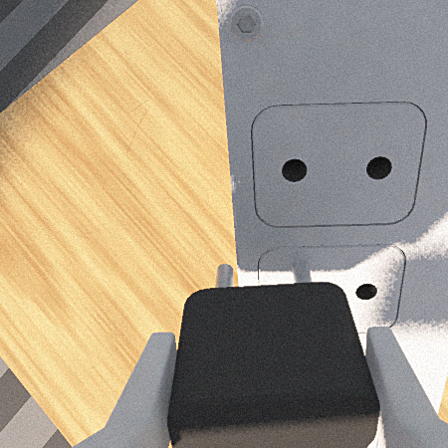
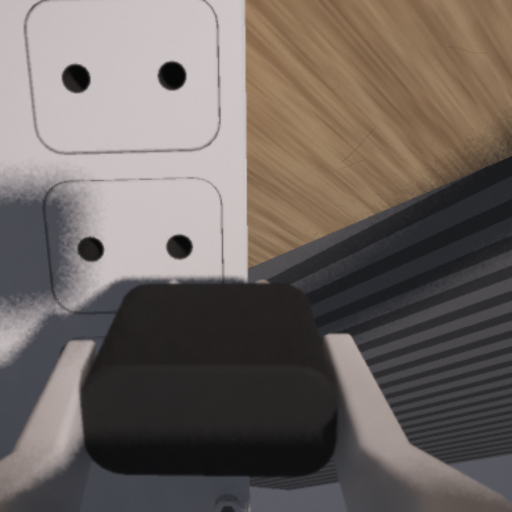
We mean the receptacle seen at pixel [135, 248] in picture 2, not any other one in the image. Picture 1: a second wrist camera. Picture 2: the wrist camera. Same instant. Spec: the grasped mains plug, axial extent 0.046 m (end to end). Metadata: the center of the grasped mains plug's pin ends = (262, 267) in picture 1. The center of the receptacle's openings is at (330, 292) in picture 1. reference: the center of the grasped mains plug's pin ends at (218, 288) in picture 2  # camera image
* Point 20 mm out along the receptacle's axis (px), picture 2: (120, 285)
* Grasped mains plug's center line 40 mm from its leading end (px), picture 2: (209, 400)
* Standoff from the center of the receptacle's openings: 1 mm
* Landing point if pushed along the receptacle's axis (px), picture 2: (217, 287)
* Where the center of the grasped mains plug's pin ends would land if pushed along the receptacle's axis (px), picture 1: (262, 265)

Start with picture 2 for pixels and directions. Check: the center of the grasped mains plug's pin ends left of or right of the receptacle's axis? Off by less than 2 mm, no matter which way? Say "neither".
Right

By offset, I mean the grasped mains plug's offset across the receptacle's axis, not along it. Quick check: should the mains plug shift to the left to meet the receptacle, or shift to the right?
It should shift to the left.

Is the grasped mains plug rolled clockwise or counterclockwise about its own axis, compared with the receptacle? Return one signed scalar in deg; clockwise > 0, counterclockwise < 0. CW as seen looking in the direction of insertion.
0

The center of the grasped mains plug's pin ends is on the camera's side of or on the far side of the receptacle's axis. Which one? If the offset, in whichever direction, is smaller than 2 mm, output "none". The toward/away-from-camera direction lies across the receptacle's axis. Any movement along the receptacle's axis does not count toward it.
Far side

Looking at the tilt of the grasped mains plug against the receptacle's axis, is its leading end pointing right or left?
Right

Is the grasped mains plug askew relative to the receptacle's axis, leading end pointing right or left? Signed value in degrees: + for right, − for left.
+3
